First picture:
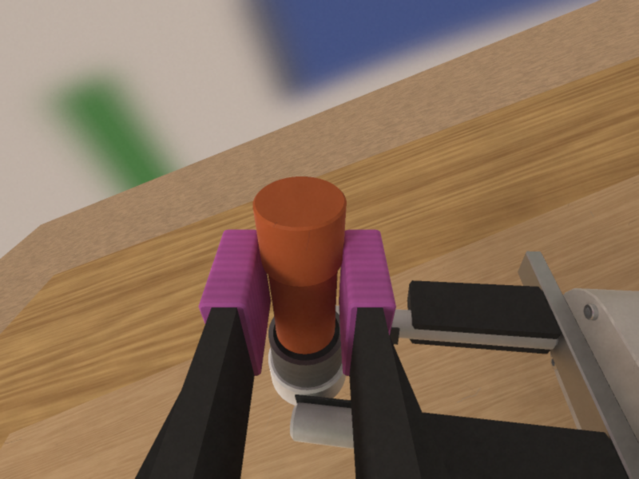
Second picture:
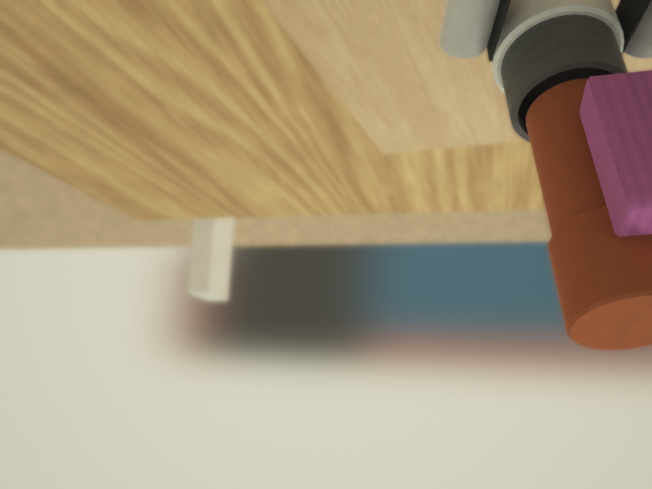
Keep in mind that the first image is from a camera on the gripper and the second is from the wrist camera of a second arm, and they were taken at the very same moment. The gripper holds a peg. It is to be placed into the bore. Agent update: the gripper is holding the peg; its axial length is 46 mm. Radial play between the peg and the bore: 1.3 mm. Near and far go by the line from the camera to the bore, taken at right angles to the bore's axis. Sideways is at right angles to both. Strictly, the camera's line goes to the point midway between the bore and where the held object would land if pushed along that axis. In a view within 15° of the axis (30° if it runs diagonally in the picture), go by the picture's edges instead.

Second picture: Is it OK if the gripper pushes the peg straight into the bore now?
Yes. It's lined up and straight, so guide it straight in.
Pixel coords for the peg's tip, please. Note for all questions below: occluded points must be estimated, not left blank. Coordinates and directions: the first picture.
(305, 327)
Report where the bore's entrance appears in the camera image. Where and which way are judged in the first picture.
(306, 329)
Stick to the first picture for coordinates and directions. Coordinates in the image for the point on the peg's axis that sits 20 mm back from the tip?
(303, 282)
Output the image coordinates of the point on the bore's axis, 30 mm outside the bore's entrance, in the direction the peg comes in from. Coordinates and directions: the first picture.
(301, 257)
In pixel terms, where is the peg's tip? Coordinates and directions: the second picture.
(571, 112)
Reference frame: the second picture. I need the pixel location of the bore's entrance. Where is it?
(570, 107)
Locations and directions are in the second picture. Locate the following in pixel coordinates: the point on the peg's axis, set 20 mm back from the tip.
(595, 194)
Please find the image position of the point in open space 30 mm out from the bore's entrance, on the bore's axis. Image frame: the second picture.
(606, 235)
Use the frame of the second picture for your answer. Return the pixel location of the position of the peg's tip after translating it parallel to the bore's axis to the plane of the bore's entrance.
(570, 107)
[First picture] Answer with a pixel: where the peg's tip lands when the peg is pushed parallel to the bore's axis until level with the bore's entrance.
(305, 329)
